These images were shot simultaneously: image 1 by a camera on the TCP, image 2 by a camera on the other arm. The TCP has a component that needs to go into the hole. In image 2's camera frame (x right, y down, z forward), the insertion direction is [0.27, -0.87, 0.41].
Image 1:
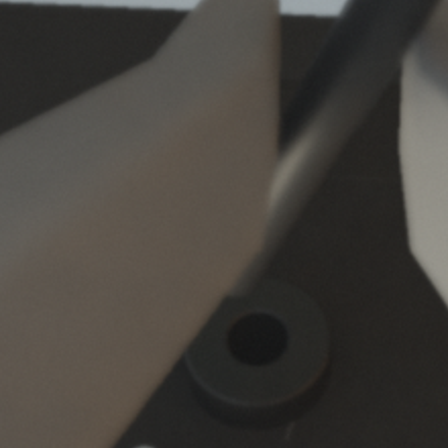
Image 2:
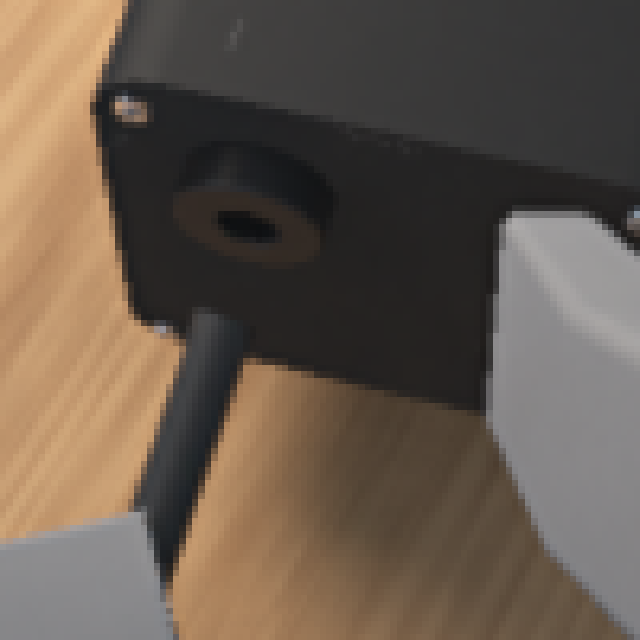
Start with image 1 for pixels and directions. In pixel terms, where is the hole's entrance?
(257, 337)
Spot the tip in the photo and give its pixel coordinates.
(233, 268)
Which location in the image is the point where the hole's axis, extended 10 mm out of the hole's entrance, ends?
(255, 290)
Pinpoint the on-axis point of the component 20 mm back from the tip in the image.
(286, 179)
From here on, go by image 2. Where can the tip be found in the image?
(225, 319)
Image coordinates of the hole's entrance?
(246, 228)
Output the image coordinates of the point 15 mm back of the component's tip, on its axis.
(183, 448)
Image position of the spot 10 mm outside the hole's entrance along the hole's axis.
(224, 304)
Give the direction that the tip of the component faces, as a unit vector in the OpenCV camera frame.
[0.31, -0.95, 0.09]
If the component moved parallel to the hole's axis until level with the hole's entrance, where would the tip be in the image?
(254, 219)
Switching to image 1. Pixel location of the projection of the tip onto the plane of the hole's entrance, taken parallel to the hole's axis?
(237, 328)
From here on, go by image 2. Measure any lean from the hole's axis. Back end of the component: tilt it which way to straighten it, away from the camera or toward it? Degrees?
Toward the camera, 20°
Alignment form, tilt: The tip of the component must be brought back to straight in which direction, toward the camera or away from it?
The tip must be brought back 20° away from the camera.
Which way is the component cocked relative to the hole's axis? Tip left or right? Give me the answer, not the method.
right
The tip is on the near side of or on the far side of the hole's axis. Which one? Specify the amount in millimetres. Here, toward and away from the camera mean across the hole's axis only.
3 mm to the near side
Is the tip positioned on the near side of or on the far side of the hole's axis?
near side
